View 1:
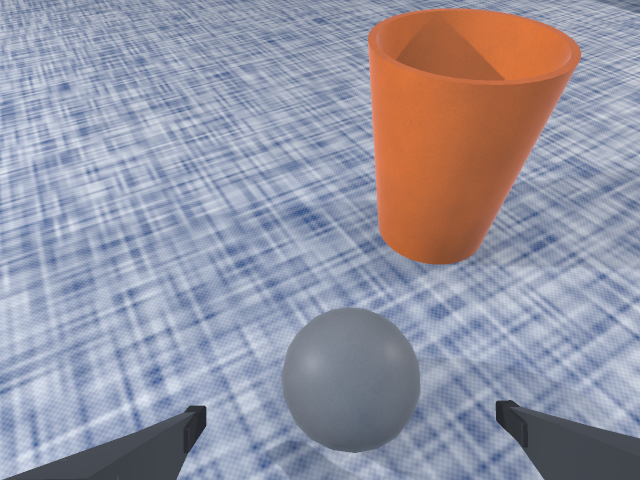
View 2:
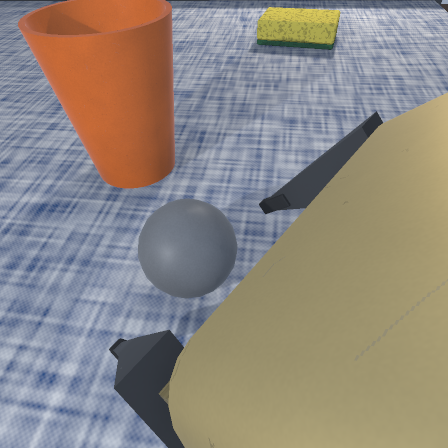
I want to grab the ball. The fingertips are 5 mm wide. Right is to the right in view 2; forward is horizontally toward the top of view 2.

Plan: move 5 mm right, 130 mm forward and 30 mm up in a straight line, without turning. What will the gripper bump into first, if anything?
The ball
